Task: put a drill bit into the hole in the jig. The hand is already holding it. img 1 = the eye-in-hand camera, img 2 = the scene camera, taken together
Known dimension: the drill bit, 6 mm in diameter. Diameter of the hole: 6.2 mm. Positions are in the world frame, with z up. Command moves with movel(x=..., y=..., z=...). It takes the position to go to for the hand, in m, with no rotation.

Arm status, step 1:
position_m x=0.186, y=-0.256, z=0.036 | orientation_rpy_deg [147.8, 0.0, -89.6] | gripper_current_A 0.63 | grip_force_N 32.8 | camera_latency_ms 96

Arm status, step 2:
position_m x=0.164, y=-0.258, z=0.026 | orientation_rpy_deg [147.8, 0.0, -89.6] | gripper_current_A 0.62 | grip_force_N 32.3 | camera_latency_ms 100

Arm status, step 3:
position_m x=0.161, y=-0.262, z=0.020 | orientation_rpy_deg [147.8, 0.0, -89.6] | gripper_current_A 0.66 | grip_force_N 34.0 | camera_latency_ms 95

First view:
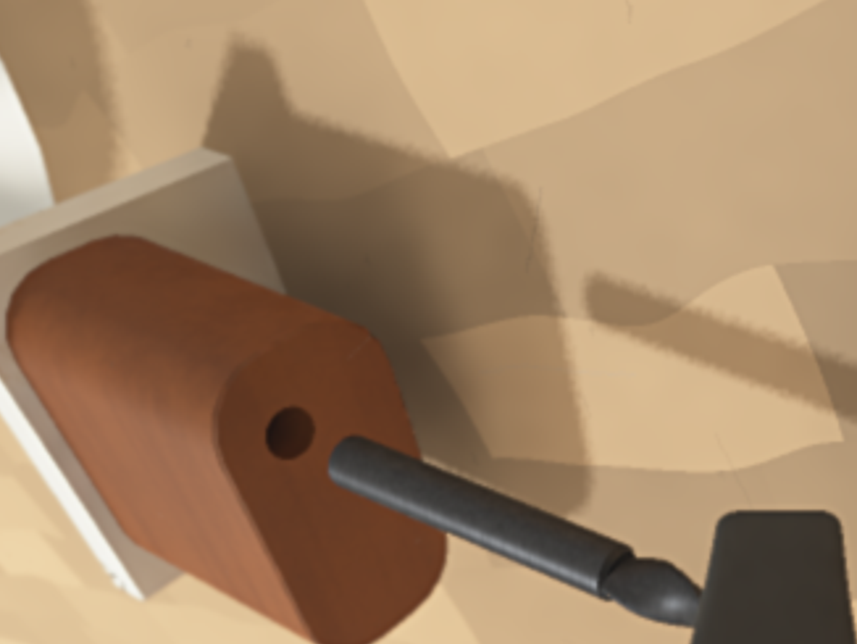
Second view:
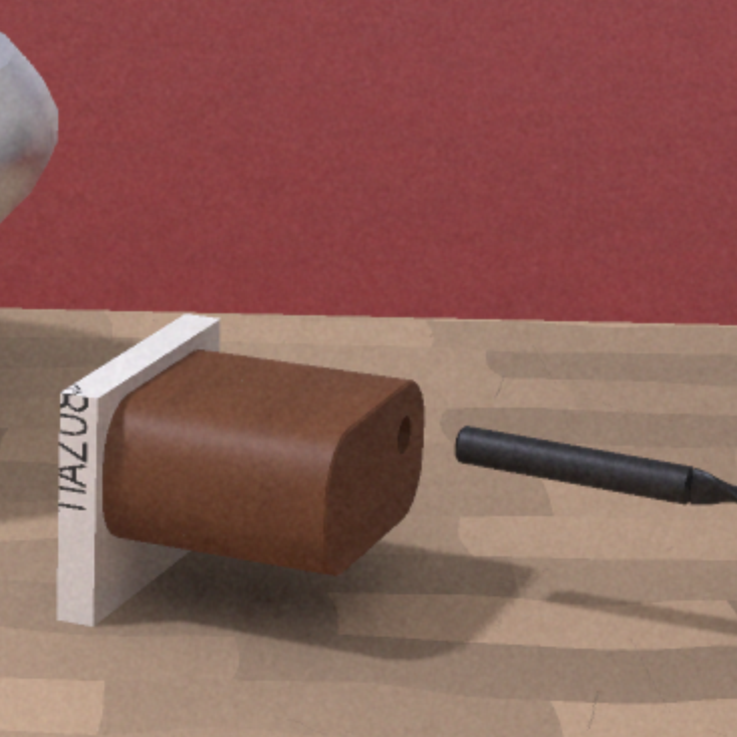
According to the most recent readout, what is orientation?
[147.8, 0.0, -89.6]

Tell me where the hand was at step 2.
x=0.164, y=-0.258, z=0.026
